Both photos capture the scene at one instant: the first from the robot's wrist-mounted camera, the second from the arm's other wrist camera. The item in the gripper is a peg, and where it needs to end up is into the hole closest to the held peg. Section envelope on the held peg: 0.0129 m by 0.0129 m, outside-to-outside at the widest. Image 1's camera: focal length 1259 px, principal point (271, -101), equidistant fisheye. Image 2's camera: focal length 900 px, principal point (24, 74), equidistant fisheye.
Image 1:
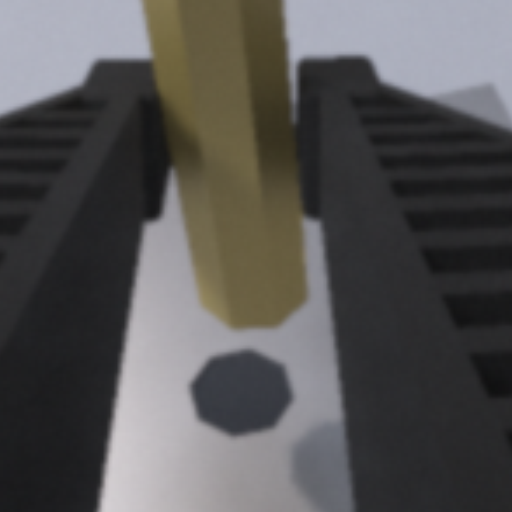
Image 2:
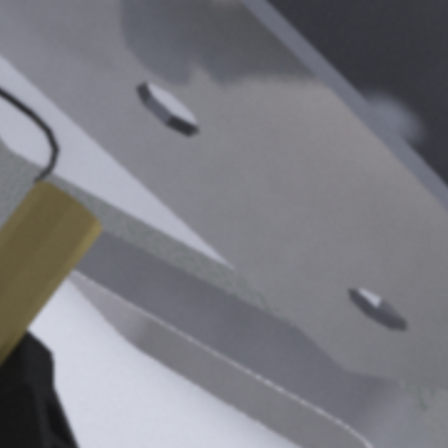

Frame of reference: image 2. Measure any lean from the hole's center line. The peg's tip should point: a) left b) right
b
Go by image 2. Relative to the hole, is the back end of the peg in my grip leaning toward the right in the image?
Yes
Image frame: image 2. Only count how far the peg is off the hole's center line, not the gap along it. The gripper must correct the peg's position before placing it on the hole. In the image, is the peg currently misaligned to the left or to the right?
To the left
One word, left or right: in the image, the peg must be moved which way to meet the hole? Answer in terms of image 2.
right
